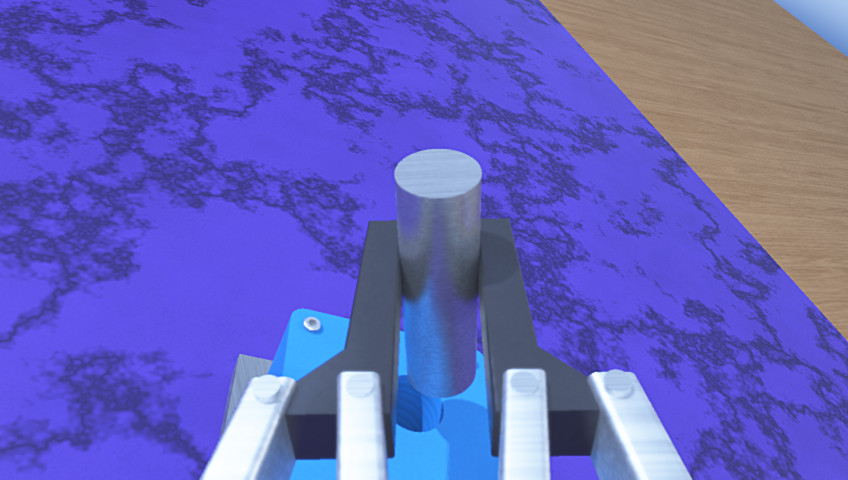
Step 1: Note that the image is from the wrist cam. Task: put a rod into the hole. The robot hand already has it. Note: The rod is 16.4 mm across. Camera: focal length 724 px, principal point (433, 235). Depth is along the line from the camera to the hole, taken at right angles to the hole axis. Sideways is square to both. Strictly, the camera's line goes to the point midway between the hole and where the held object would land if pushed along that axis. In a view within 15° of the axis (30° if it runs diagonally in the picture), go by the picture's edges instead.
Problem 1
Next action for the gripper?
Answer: Tilt the rod's upper end 21 degrees right and 10 degrees farther from the camera, pivoting on its tip. Move the rod 1.7 mm left and 0.8 mm closer to the camera. Then slide it straight in.
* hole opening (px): (412, 402)
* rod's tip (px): (441, 370)
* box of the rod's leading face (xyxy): [406, 344, 476, 398]
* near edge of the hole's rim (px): (398, 425)
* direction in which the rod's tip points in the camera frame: [0.02, 0.78, 0.63]
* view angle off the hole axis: 42 degrees
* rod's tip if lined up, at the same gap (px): (433, 368)
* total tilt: 23 degrees
